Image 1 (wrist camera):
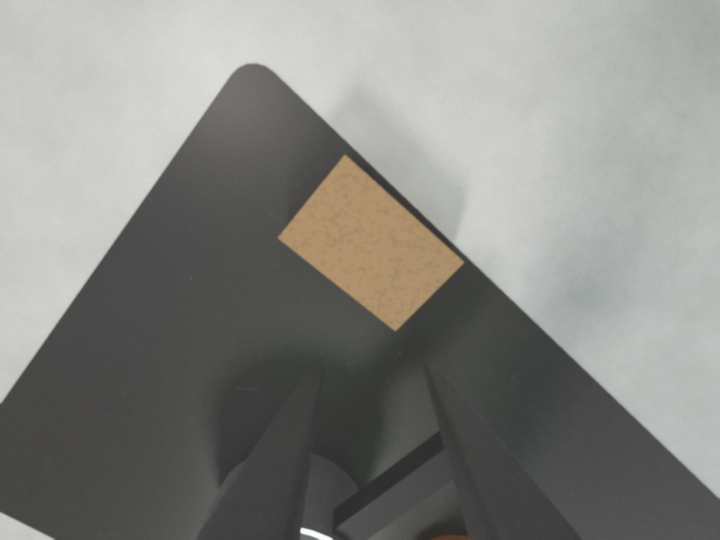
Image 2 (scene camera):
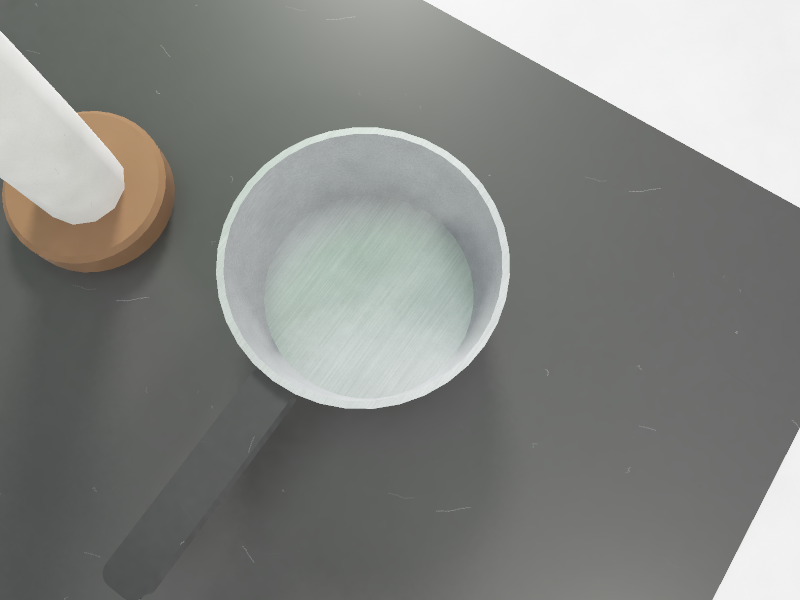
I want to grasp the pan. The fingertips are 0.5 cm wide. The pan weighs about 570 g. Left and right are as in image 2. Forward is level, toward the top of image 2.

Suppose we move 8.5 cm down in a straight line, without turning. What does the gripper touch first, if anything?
The sponge
